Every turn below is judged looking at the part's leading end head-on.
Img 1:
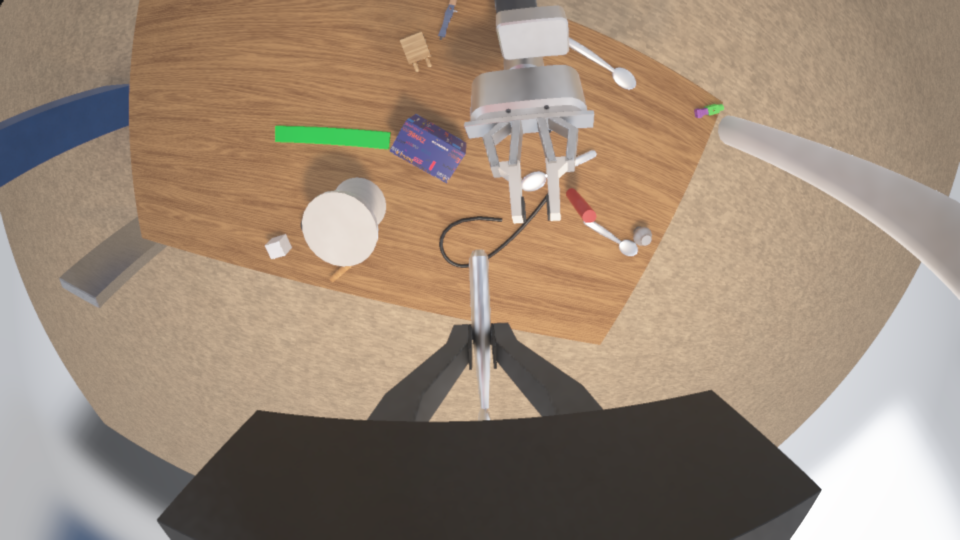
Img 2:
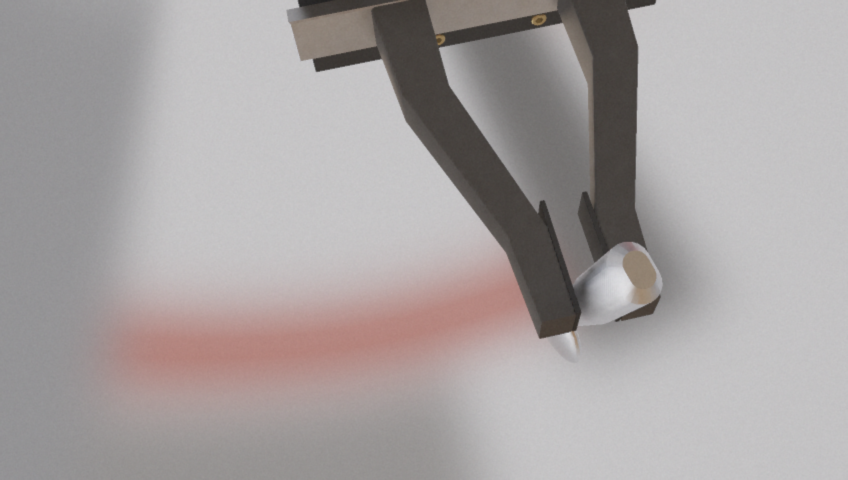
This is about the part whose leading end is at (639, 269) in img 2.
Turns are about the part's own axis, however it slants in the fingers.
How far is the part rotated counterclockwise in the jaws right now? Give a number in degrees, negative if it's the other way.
15
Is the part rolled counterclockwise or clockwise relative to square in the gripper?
counterclockwise
